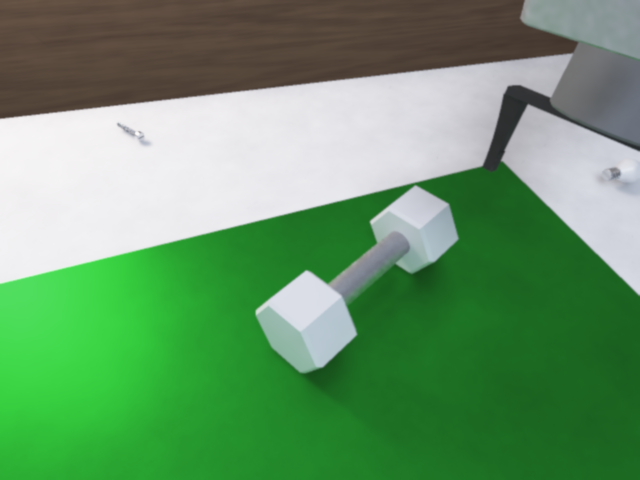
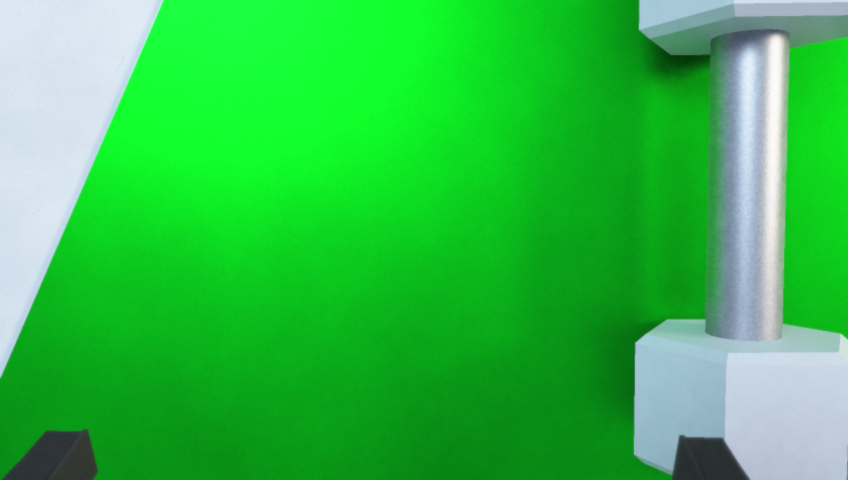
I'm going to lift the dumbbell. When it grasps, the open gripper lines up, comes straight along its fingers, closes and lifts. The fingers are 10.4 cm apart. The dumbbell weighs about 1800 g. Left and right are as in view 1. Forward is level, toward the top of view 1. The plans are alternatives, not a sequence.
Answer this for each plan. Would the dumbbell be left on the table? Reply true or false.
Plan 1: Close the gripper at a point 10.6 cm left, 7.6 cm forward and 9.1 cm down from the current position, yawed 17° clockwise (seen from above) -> true
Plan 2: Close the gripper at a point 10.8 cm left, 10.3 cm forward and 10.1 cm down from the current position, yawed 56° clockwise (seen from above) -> true
